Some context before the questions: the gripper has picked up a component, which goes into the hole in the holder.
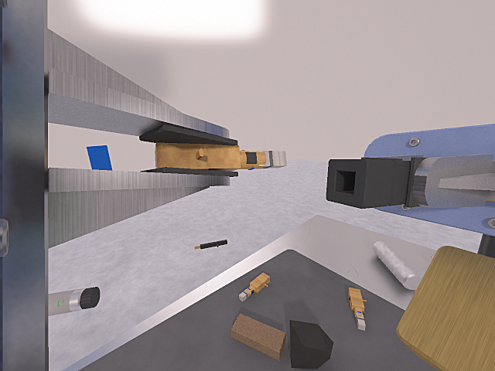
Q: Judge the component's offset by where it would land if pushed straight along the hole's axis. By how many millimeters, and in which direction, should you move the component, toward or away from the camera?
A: 28.7 mm toward the camera
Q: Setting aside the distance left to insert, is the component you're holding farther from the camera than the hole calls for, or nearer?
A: Farther
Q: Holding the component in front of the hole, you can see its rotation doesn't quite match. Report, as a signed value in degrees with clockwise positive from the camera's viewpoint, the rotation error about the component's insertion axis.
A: -12 degrees
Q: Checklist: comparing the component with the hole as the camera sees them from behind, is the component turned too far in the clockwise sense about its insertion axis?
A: No
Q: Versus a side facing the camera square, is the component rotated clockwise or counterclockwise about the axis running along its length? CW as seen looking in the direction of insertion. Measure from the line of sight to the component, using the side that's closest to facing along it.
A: counterclockwise
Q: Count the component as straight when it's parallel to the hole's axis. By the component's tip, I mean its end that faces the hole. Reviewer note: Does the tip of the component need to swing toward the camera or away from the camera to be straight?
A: The tip needs to swing 2° toward the camera.
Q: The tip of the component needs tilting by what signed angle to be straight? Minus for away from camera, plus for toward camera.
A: +2°
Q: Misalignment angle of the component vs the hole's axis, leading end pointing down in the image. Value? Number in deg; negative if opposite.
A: -1
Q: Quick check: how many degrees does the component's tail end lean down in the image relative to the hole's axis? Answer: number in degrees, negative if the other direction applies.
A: 1
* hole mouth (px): (344, 182)
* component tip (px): (282, 159)
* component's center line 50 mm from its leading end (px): (167, 160)
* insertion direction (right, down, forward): [0.92, -0.03, 0.39]
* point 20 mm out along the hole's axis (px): (297, 183)
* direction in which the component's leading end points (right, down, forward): [0.91, -0.05, 0.42]
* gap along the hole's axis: 5.8 mm
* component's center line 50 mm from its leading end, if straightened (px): (167, 156)
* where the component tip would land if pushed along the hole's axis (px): (292, 160)
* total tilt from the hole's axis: 2 degrees
